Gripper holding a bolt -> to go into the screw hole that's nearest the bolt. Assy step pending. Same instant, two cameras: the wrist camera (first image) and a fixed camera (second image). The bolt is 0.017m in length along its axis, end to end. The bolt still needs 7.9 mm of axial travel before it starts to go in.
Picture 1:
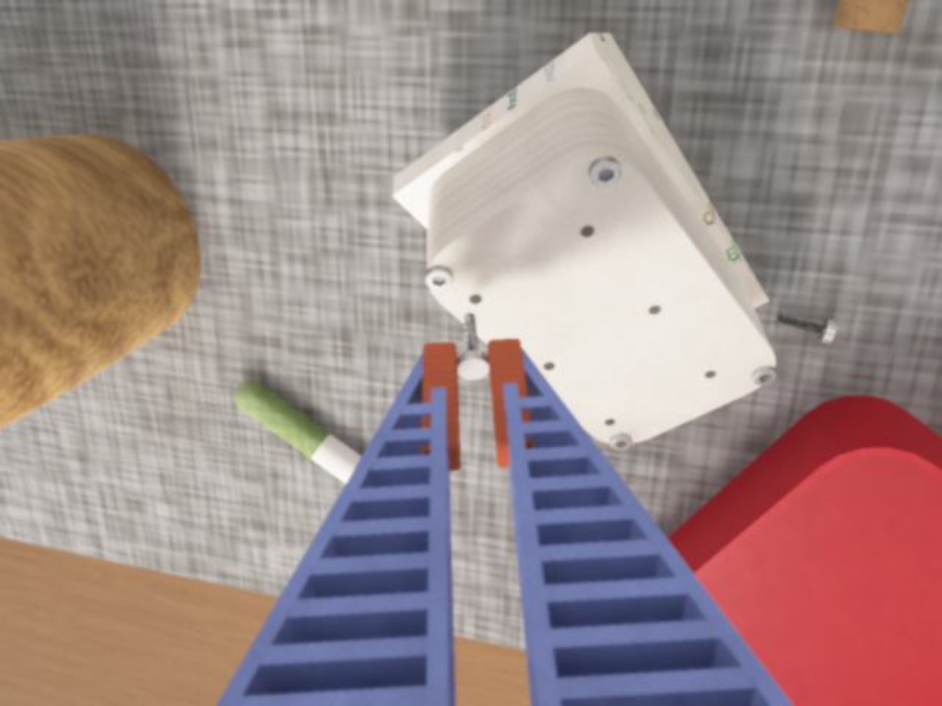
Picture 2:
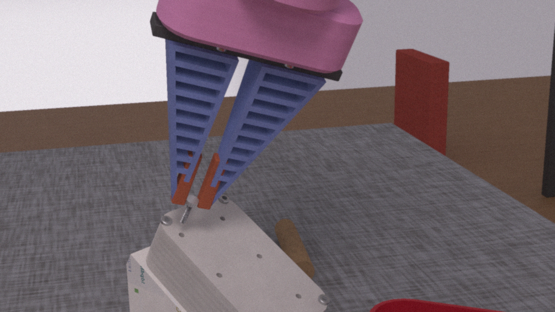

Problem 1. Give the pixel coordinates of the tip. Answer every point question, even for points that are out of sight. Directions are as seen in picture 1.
[469, 316]
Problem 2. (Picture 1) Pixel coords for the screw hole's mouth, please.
[475, 299]
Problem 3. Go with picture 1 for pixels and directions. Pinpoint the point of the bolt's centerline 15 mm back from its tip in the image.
[472, 363]
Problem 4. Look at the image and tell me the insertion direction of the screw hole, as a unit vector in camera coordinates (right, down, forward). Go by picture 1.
[-0.04, -0.73, 0.69]
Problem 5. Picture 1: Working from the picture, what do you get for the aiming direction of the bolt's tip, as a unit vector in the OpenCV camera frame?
[-0.05, -0.73, 0.69]
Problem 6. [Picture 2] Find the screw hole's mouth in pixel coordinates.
[181, 234]
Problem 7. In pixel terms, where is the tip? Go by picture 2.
[182, 221]
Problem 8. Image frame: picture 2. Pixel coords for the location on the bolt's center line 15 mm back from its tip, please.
[191, 201]
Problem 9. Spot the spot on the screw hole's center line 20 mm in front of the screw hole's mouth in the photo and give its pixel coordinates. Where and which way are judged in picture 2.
[193, 208]
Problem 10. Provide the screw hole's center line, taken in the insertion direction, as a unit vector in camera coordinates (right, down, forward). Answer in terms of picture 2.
[-0.37, 0.75, 0.55]
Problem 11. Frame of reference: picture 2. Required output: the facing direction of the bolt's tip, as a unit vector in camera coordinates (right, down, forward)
[-0.38, 0.75, 0.55]
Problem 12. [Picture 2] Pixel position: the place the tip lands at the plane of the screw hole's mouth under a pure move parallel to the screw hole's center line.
[178, 232]
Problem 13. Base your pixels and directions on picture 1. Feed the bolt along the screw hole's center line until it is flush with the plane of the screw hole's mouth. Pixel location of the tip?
[468, 294]
